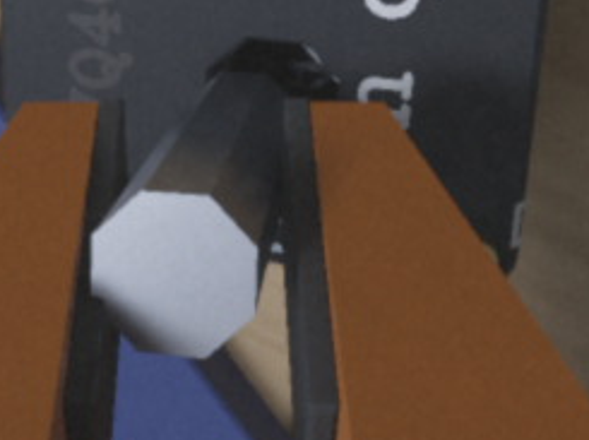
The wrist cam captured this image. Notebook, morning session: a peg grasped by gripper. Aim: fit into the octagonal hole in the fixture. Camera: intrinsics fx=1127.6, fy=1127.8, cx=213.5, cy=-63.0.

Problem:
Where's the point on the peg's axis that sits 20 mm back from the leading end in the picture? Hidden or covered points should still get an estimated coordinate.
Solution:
[218, 177]
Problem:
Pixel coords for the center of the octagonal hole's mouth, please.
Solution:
[272, 101]
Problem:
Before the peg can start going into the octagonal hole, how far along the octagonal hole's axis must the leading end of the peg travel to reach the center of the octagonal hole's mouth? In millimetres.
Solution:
2 mm
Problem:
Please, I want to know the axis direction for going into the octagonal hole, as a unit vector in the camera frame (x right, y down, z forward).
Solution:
[0.21, -0.32, 0.92]
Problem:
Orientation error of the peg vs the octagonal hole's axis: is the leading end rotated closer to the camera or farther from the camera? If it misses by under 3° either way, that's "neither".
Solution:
Farther
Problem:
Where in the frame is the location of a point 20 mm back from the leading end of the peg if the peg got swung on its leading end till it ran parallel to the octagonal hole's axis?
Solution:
[205, 222]
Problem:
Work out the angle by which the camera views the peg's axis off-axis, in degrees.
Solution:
16
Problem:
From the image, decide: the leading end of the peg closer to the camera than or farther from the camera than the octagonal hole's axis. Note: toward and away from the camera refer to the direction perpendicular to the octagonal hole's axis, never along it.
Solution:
Farther
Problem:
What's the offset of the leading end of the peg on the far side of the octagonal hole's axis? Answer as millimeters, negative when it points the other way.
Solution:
3
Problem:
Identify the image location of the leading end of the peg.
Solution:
[242, 126]
